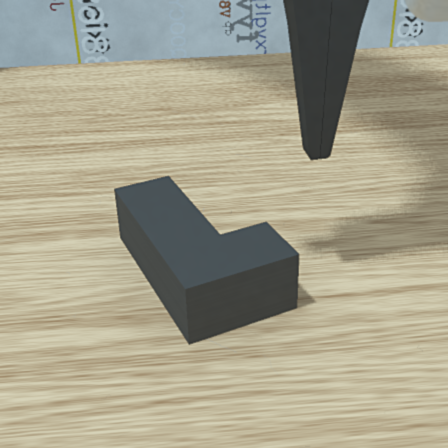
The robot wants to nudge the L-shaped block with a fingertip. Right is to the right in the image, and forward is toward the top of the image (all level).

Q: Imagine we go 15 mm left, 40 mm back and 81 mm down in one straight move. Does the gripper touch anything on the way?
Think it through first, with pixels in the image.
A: Path of the gripper's tip: [316, 155] to [281, 368]
Height above the table: 58 mm to -23 mm
After 40 mm, a finger hits the L-shaped block at [292, 247].
Answer: Yes.
